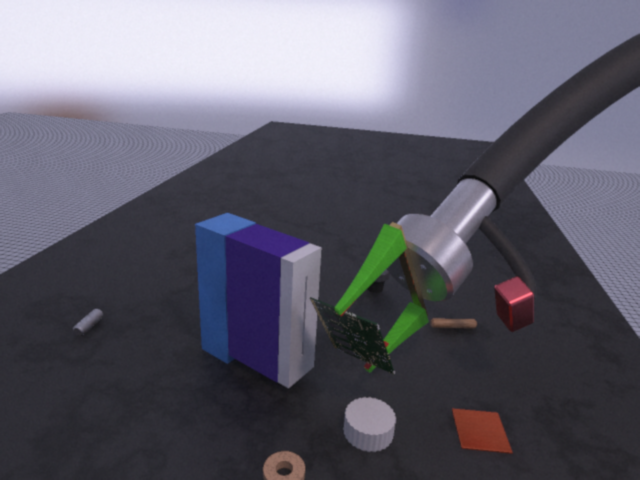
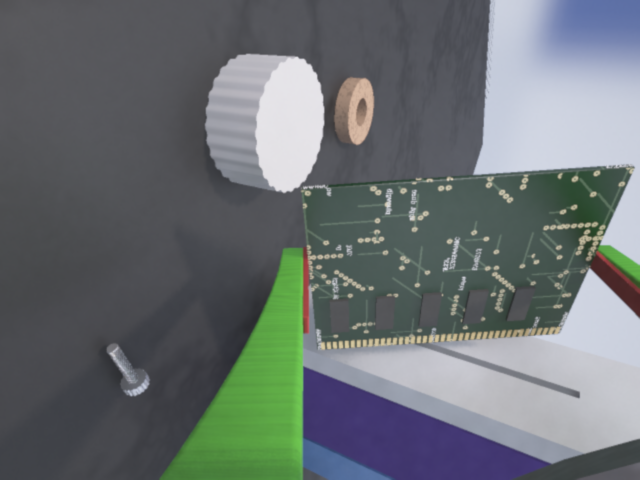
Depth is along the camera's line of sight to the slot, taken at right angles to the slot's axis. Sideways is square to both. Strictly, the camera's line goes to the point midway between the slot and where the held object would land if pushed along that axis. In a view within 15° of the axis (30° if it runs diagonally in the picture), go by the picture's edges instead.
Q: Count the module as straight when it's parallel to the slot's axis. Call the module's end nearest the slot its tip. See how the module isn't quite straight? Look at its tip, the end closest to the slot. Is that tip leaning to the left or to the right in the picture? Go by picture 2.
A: Left

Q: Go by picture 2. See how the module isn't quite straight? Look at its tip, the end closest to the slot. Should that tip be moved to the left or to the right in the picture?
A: Right

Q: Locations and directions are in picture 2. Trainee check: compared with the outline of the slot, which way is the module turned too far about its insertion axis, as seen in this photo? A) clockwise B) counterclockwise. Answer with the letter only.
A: B

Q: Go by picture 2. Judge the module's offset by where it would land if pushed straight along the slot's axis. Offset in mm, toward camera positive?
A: 7.1 mm

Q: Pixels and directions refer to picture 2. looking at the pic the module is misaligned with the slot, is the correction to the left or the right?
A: to the right

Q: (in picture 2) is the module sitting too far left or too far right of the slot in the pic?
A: too far left

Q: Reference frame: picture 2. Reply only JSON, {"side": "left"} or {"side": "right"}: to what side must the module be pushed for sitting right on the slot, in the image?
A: {"side": "right"}
